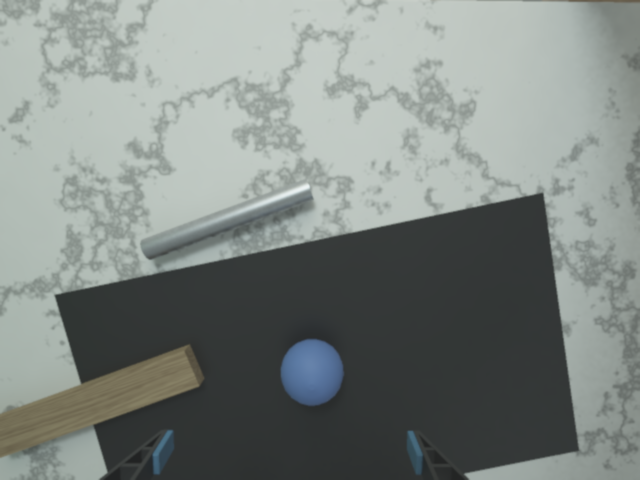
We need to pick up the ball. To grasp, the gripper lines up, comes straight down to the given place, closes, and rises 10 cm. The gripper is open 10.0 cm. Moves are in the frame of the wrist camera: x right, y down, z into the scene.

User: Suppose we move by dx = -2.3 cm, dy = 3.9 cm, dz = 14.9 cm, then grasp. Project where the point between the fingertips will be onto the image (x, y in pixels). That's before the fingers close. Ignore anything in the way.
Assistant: (277, 389)

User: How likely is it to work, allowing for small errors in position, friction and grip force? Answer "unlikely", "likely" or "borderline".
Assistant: unlikely
